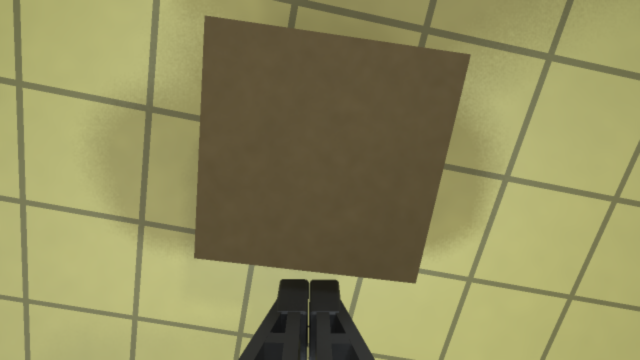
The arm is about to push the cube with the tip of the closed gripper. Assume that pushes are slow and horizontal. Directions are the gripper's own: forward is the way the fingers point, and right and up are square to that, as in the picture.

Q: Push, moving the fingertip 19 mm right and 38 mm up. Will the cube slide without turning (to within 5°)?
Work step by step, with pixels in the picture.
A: The push goes from (309, 301) to (387, 176).
In the picture, it goes mostly up.
The center of mass is at (320, 139).
The push's line passes right of the center of mass.
Pushing up, right of the center of mass, turns it counterclockwise.
Answer: No.
